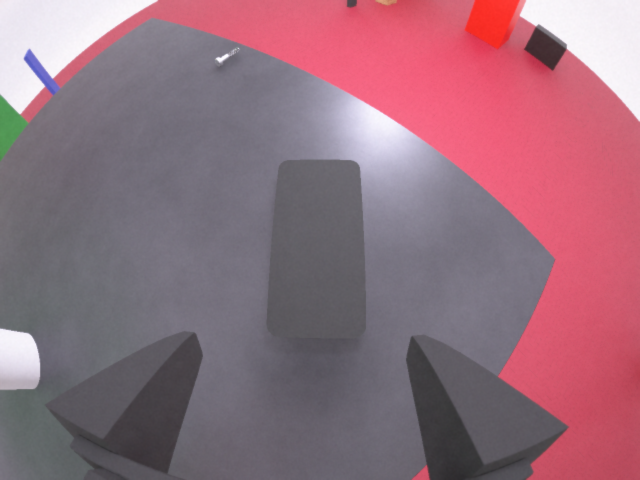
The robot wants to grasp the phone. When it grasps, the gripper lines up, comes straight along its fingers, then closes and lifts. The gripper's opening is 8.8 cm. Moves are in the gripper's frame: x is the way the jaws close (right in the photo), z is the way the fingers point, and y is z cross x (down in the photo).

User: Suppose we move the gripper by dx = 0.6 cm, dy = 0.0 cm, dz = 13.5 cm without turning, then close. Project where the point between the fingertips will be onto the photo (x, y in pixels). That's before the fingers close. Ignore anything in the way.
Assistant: (320, 236)

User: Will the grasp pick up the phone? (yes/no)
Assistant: yes

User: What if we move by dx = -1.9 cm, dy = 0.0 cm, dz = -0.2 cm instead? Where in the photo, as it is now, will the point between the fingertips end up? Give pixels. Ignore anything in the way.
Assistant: (253, 351)

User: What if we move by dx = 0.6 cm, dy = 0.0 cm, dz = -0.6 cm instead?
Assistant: (315, 361)

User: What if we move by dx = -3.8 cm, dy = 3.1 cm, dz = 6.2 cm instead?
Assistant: (253, 317)

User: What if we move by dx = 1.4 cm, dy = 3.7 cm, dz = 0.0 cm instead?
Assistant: (333, 402)
